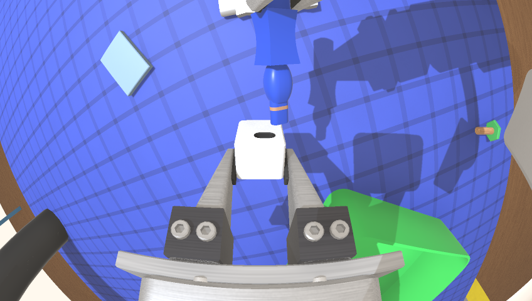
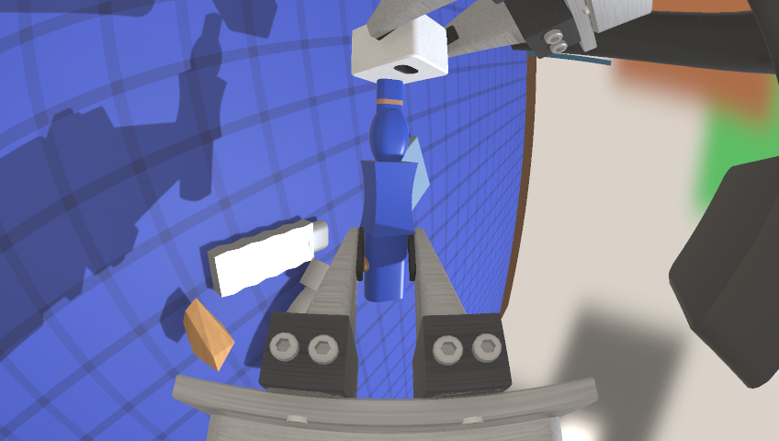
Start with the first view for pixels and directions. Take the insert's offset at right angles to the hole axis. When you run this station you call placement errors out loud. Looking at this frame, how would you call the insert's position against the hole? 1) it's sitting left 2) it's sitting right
2
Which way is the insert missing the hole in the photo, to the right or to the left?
It's missing it to the right.
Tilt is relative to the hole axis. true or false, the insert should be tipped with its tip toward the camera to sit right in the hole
false
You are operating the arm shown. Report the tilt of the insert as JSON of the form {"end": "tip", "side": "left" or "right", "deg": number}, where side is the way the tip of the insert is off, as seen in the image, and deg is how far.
{"end": "tip", "side": "right", "deg": 4}
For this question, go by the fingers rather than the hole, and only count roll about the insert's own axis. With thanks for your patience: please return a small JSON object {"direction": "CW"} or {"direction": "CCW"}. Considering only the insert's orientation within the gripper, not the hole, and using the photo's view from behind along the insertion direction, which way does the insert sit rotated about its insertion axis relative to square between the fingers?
{"direction": "CW"}
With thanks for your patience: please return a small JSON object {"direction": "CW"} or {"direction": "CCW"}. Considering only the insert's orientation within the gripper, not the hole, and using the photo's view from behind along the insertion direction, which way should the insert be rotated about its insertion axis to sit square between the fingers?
{"direction": "CCW"}
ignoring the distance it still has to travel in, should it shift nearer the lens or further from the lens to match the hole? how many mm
nearer the lens, 1.7 mm
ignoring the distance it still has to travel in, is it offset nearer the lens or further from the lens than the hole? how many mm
further from the lens, 1.7 mm
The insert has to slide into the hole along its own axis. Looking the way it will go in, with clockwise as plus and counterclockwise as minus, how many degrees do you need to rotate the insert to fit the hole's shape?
+28°
